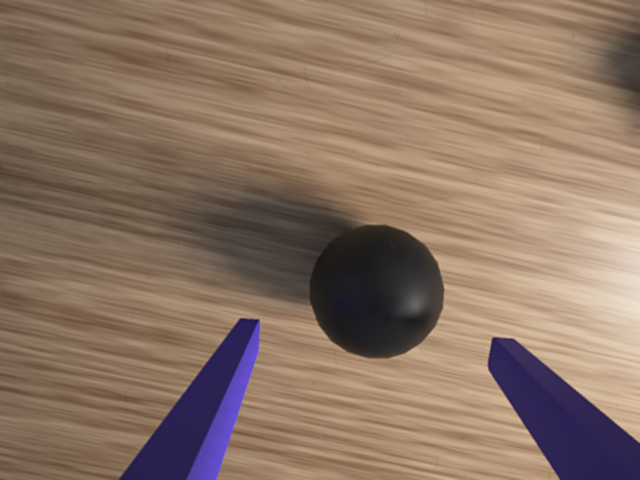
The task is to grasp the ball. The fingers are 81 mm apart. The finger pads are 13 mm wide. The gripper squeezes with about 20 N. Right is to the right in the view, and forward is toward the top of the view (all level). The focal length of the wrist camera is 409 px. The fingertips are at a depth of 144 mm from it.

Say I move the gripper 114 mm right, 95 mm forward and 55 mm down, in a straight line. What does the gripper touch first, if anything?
The ball
